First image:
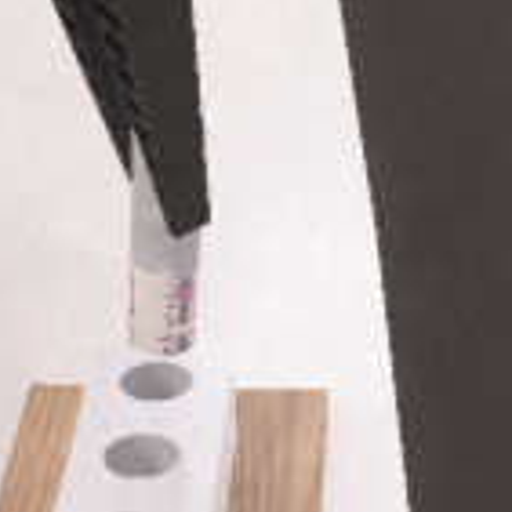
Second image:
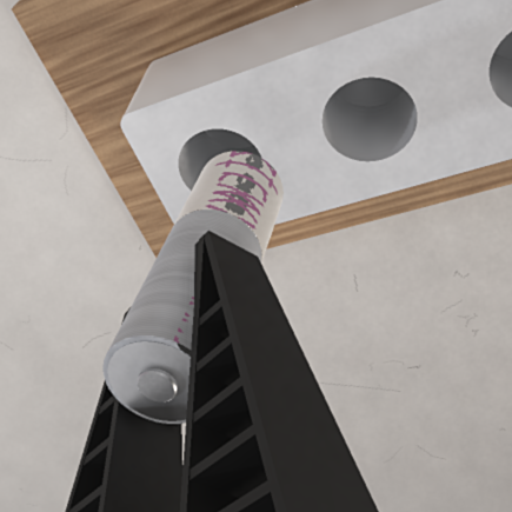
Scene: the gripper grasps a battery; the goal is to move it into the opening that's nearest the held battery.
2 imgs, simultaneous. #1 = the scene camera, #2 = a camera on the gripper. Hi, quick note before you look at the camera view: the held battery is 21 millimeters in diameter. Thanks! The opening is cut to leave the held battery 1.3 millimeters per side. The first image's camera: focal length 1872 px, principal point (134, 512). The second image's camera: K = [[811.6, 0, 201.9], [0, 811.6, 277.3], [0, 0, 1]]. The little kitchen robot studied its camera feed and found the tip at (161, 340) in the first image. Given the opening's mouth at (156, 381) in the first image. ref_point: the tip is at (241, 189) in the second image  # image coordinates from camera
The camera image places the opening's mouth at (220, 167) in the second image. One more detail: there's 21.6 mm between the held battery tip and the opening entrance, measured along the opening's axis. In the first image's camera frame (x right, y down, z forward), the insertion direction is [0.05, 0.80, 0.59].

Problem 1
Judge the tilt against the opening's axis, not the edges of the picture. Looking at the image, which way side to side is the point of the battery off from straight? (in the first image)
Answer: Left

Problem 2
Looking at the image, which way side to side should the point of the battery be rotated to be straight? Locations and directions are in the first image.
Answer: Right

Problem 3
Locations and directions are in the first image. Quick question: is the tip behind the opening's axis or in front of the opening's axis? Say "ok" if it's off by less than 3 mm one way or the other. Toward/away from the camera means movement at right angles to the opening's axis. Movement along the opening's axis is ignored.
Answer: in front

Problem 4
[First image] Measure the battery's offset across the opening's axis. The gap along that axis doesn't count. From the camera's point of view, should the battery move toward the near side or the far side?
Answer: Toward the far side.

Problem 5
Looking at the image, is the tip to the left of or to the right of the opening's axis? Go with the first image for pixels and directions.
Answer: right

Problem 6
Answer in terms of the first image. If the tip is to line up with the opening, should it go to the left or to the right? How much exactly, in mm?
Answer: 2.1 mm left

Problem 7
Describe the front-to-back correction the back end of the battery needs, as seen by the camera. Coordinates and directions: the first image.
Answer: Leaning toward the camera
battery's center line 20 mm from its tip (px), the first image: (163, 281)
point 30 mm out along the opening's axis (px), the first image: (152, 299)
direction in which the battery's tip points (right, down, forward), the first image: [-0.03, 0.83, 0.55]
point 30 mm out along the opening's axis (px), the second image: (202, 231)
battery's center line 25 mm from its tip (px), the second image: (217, 244)
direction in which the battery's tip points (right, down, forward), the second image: [0.25, -0.58, 0.78]
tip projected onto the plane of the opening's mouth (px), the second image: (251, 145)
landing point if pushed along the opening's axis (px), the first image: (164, 399)
